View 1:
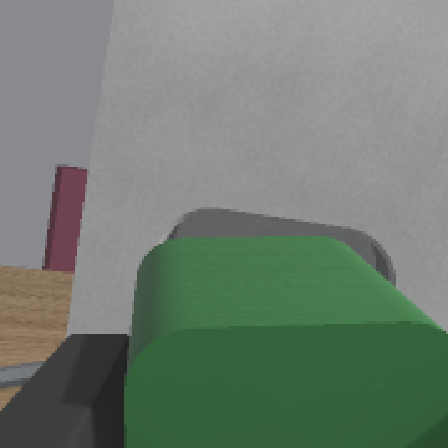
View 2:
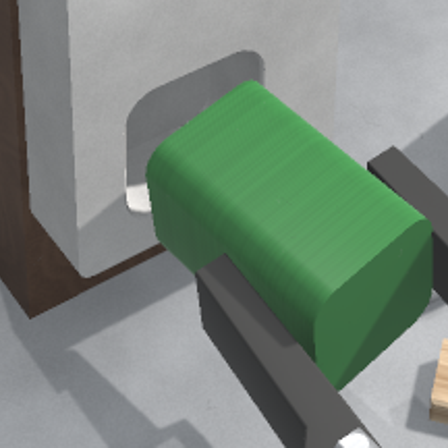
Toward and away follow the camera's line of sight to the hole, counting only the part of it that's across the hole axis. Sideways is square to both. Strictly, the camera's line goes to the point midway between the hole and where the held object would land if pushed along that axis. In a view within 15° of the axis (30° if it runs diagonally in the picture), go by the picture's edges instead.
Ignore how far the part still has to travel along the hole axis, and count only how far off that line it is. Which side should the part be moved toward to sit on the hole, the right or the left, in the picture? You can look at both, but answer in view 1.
right

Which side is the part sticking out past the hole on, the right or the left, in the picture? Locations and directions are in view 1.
left

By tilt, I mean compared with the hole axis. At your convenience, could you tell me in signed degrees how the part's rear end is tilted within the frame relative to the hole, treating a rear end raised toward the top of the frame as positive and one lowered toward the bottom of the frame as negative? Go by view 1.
-3.5°

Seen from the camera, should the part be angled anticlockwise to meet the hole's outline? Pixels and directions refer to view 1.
No

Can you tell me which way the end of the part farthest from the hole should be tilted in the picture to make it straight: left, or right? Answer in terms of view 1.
Left

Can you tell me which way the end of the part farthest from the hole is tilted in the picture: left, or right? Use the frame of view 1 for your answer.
Right

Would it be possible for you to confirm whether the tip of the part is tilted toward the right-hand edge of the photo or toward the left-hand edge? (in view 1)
It is tilted toward the left-hand edge.
